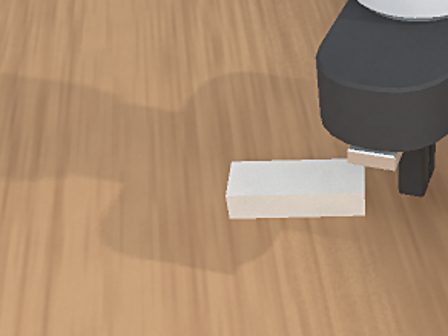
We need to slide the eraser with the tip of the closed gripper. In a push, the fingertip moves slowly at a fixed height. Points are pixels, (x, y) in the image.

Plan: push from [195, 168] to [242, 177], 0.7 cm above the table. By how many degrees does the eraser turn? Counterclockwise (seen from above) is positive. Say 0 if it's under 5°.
0

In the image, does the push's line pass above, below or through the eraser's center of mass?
Through it

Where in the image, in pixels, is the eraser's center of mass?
[297, 188]
